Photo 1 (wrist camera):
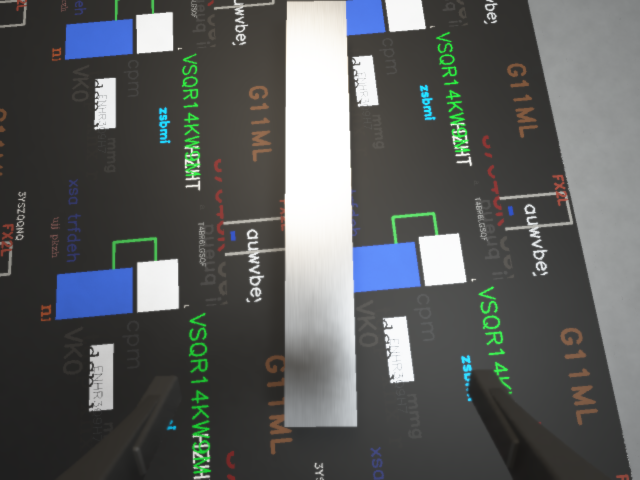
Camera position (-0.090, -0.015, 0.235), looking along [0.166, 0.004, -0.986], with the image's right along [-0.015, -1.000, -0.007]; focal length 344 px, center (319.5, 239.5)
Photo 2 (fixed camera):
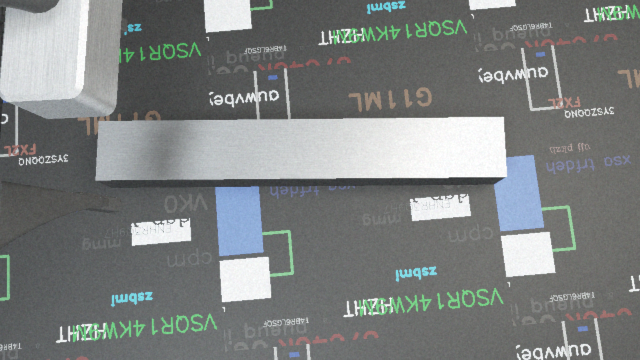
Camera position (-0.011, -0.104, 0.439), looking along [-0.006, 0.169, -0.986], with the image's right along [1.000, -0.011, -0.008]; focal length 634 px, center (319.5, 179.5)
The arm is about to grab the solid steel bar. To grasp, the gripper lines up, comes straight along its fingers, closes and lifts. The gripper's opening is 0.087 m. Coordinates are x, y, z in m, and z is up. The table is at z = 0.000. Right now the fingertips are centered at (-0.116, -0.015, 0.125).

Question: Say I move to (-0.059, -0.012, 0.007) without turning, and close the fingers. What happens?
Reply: It swings in the fingers, since they grip too far from its center of mass.

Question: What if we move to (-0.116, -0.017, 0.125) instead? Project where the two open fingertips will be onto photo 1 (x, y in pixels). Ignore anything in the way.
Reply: (186, 386) and (474, 381)

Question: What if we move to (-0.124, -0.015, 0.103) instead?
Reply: (204, 394) and (444, 389)

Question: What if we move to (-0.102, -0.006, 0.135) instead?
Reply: (134, 343) and (445, 336)

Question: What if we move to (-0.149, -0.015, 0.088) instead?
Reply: (214, 450) and (435, 445)
